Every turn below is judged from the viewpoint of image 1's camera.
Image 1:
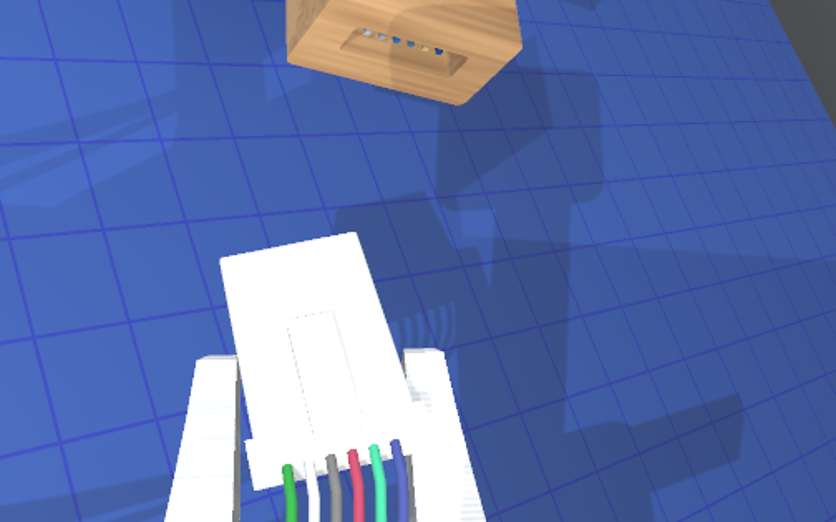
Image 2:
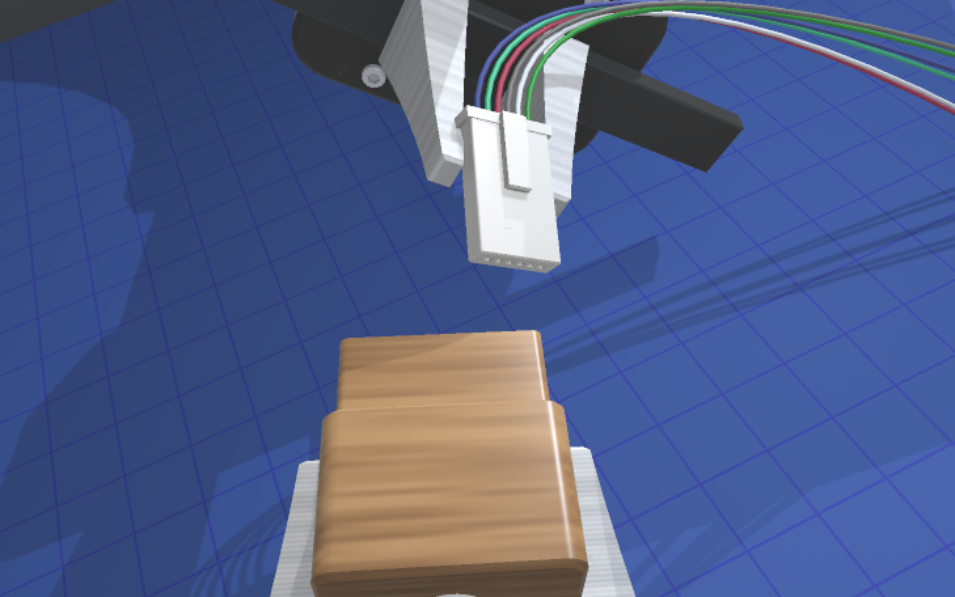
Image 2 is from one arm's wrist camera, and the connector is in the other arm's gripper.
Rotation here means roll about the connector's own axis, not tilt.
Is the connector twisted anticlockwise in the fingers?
Yes

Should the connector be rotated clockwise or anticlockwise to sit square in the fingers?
Clockwise
